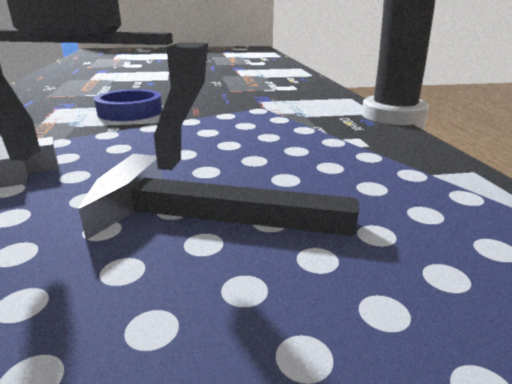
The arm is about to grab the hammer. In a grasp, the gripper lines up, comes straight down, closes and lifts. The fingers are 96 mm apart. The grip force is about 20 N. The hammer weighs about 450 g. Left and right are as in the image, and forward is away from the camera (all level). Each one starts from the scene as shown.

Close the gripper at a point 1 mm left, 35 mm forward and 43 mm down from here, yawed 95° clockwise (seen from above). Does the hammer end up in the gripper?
No

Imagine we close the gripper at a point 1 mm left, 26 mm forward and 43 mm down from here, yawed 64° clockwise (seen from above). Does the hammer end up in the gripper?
Yes.

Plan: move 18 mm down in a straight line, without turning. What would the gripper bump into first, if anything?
Nothing
